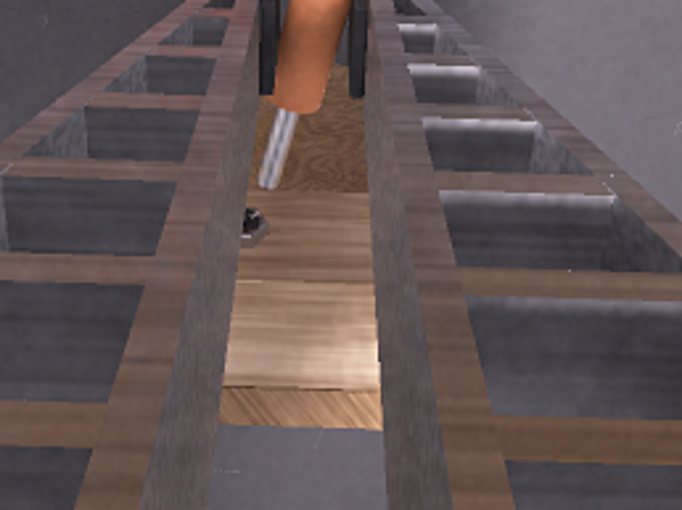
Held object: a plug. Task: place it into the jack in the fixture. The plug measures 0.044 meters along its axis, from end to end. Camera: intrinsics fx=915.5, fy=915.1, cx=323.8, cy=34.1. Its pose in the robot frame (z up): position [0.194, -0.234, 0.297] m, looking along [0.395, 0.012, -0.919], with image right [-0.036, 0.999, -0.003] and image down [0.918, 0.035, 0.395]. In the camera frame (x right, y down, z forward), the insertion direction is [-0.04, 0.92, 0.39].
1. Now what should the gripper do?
Tilt the plug's tail end 13° left and 2° to the far side, pivoting on its tip. Move the plug 4.9 mm left and 3.2 mm to the far side. Then push it straight in.
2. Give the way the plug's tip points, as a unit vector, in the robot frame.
[0.97, -0.23, -0.02]
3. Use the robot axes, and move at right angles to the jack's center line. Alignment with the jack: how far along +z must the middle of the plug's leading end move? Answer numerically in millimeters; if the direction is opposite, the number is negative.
-2.8
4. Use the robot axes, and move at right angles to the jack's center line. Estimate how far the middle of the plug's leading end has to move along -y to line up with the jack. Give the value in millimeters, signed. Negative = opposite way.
+5.1
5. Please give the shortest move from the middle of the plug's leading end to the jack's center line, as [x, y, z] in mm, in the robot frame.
[0.0, -5.1, -2.8]
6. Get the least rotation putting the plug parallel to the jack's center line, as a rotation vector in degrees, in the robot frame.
[0, -1, 13]
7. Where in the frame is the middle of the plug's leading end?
(266, 184)
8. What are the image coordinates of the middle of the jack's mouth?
(239, 220)
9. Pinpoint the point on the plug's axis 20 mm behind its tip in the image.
(295, 87)
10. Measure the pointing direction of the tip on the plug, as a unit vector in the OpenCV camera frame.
[-0.27, 0.88, 0.40]
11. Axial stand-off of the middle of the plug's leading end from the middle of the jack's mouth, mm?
9.7 mm
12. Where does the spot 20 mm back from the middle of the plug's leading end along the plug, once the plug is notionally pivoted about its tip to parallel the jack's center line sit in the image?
(268, 82)
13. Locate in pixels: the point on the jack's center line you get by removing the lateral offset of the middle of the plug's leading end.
(239, 175)
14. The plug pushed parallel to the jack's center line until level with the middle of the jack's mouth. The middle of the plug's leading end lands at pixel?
(266, 230)
